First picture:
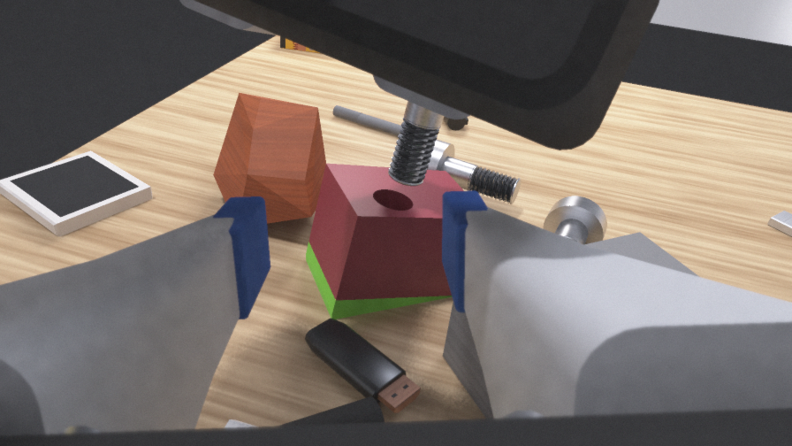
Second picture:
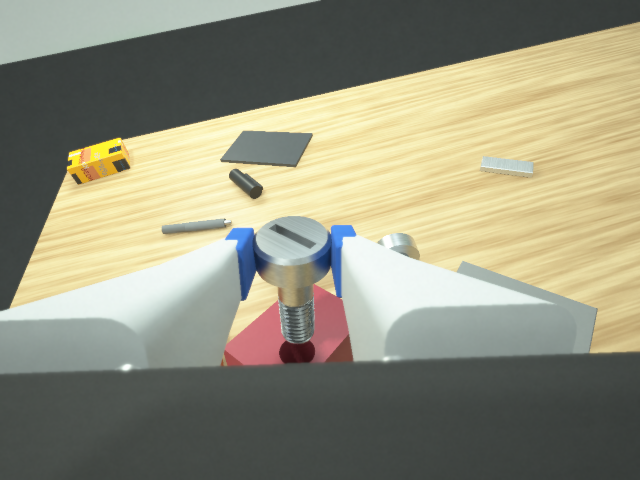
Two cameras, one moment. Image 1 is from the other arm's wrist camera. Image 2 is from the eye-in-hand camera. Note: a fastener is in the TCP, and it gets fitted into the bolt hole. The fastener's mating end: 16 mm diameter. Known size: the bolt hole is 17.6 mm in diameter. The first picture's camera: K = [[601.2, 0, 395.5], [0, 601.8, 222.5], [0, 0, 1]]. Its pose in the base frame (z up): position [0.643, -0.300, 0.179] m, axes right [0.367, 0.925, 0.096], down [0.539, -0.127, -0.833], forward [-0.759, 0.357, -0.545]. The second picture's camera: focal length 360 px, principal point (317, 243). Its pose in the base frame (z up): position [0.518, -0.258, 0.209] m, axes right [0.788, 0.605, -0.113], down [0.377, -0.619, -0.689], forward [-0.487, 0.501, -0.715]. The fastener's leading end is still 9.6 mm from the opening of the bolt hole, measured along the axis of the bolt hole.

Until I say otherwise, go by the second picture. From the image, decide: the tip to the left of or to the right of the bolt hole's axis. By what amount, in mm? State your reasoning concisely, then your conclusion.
Tip at (298, 331), bolt hole at (297, 351)
Gap along the axis ≈ 9.6 mm
Pushed straight in, it lands at (299, 343)
Its miss has a component of 2.4 px to the right
Scale that way ≈ 2.04 px/mm
Offset = 2.4 / 2.04 = 1.2 mm
Answer: 1.2 mm right
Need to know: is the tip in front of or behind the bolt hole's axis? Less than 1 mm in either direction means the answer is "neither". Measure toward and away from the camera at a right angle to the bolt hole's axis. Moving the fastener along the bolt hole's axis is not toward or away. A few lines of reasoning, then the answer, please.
The second picture: tip at (298, 331), bolt hole at (297, 351)
The first picture: tip at (405, 177), bolt hole at (393, 199)
Let g be the gap along the axis, d the offset away from the second picture's camera, and s the offset to the right in the second picture
s ≈ 1.2 mm
In the second picture it looks 9.2 mm out along the axis: 0.58 g + 0.82 d = 9.2
In the first picture it looks 10.3 mm out along the axis: 0.9 g + 0.42 d - 0.13 s = 10.3
Solving: g = 9.5 mm, d = 4.5 mm
Answer: Behind
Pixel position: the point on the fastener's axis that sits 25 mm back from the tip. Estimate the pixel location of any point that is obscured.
(295, 295)
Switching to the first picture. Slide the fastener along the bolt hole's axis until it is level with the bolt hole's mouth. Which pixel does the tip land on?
(399, 197)
